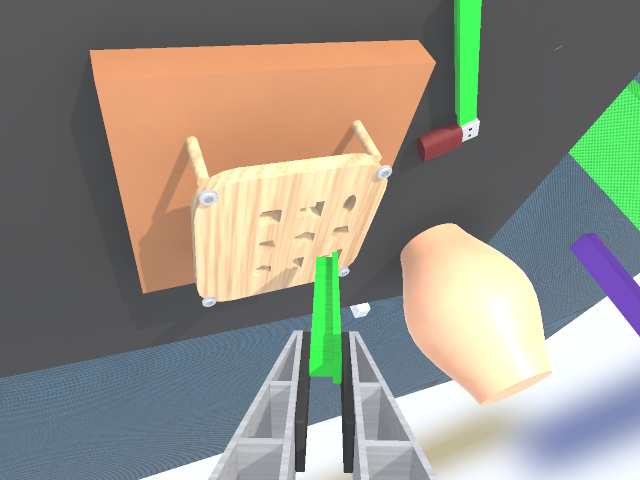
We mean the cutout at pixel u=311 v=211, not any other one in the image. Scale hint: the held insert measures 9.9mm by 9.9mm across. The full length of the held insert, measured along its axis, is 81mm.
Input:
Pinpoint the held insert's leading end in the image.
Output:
[326, 261]

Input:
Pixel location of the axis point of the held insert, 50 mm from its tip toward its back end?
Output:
[326, 317]

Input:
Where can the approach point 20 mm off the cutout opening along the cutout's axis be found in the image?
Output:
[326, 246]

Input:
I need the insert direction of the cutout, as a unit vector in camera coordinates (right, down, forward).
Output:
[-0.35, -0.78, 0.52]

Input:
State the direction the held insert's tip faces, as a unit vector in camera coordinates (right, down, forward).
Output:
[0.02, -0.37, 0.93]

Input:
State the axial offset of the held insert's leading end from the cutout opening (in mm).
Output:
14.3 mm

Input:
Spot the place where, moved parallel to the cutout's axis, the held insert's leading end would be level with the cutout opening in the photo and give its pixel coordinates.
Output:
[316, 237]

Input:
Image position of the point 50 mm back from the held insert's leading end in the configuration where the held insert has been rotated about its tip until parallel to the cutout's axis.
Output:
[369, 359]

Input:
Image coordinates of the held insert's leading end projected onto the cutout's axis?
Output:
[322, 236]

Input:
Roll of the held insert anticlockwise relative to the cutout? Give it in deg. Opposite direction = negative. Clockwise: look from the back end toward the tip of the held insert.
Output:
5

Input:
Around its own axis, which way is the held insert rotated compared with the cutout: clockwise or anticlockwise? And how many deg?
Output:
anticlockwise, 5°

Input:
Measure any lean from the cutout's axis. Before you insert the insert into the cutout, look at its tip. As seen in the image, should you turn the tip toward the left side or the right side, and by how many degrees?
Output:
The left side, 10 degrees

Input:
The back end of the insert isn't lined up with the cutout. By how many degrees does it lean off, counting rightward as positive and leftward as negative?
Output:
-10°

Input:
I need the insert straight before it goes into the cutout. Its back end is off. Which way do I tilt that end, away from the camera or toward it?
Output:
Away from the camera.

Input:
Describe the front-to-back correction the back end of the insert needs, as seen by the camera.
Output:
Leaning away from the camera

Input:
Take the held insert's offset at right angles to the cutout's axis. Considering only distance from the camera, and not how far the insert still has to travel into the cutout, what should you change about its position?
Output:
Move it closer to the camera

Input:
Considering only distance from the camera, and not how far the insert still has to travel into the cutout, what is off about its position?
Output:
It is too far from the camera
